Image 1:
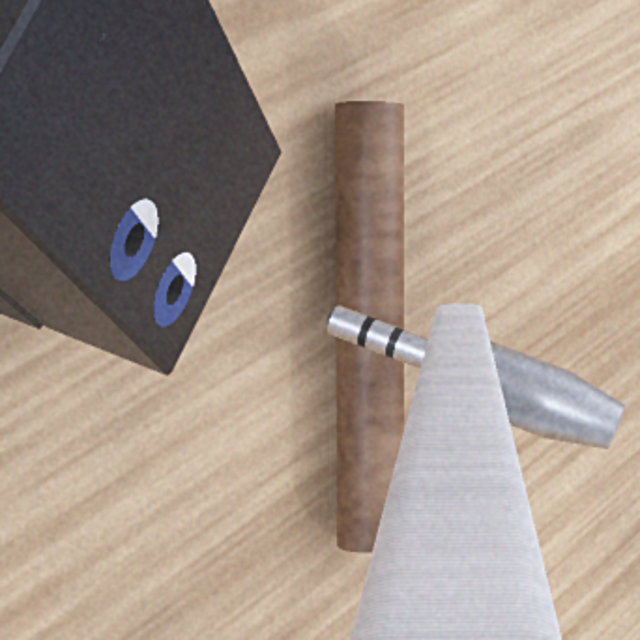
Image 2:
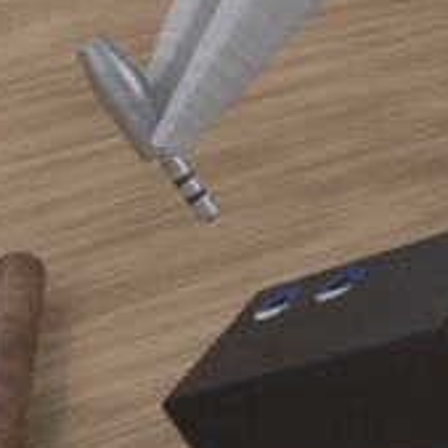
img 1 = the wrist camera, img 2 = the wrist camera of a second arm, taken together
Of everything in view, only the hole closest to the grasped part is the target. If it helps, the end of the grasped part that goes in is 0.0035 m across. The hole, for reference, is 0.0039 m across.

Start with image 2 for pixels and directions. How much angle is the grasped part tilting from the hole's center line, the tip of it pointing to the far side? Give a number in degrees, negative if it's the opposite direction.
-1
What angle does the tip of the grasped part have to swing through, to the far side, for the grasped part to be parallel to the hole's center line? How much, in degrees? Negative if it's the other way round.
1
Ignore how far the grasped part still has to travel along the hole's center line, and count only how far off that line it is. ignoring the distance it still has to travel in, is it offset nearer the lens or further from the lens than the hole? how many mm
nearer the lens, 3.1 mm
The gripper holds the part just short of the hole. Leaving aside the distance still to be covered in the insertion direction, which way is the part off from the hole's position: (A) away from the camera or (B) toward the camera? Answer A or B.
B
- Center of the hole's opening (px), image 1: (174, 289)
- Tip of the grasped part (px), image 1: (330, 318)
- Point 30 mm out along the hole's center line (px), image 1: (406, 379)
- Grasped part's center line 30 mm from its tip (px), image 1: (575, 411)
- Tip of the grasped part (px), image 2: (211, 218)
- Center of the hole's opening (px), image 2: (277, 302)
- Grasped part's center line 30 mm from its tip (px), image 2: (107, 68)
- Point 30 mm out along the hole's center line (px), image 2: (180, 156)
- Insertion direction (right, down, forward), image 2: [0.54, 0.77, 0.35]
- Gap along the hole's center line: 19.2 mm
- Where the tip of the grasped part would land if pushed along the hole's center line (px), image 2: (273, 311)
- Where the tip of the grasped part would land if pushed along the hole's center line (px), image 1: (183, 262)
